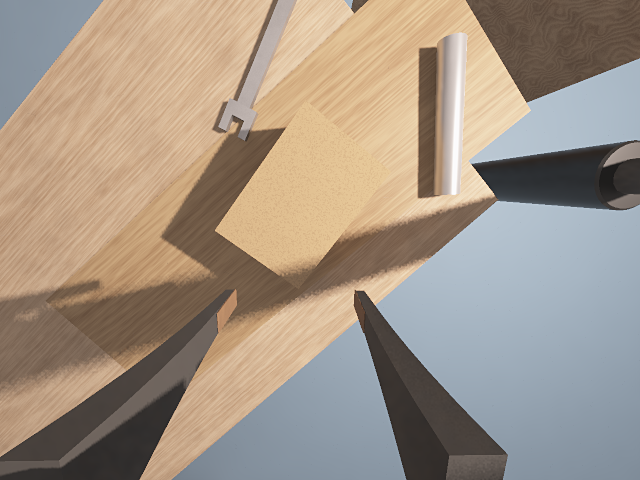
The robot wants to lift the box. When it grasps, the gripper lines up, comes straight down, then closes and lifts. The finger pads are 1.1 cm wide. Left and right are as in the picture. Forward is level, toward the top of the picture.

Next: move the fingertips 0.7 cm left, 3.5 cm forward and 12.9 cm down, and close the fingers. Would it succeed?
No.

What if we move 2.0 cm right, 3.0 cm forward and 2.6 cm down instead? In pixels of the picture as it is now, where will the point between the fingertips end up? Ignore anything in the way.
(325, 243)

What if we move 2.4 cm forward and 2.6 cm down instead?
(297, 250)
